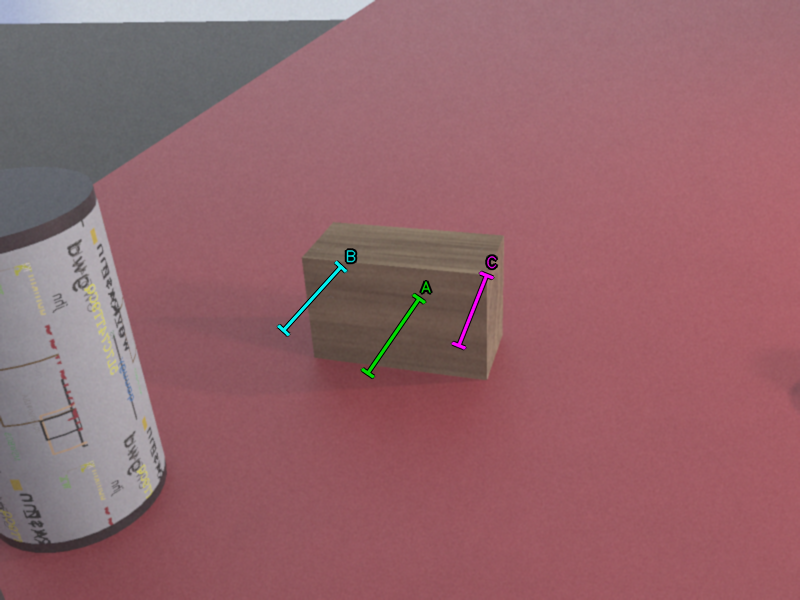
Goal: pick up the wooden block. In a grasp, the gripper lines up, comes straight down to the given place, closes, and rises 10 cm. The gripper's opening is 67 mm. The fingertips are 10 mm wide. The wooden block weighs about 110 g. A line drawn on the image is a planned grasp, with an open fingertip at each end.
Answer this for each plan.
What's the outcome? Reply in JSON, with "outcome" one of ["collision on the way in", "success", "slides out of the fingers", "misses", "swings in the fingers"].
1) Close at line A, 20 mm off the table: {"outcome": "collision on the way in"}
